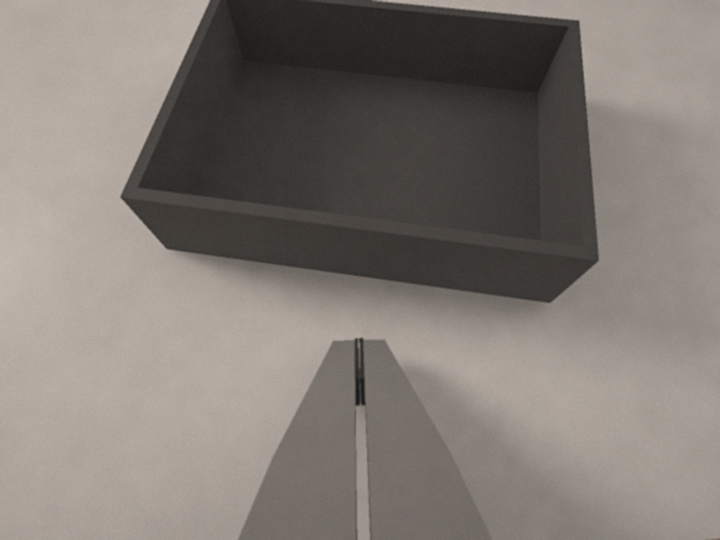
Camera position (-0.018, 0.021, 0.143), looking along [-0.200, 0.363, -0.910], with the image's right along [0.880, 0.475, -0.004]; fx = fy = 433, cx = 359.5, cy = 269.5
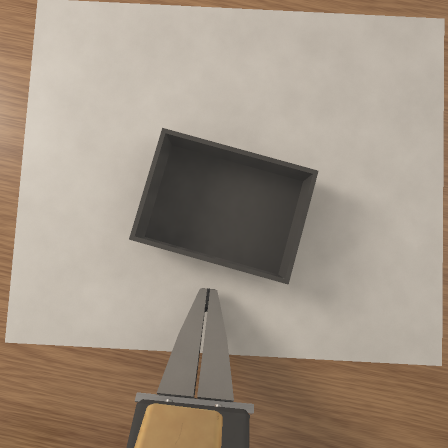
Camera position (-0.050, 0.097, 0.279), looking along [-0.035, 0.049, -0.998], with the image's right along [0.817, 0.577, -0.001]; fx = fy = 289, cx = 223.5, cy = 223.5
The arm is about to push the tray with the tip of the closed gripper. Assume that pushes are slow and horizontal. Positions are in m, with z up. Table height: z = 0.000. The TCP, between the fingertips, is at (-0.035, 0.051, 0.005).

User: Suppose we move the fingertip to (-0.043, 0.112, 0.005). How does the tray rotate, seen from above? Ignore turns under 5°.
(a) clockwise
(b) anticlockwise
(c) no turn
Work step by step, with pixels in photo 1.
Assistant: The push goes from (359, 350) to (417, 198).
In photo 1, it goes mostly up.
The center of mass is at (373, 145). Projected to the push's height, it's at (372, 155).
The push's line passes right of the center of mass.
Pushing up, right of the center of mass, turns it counterclockwise.
Answer: b
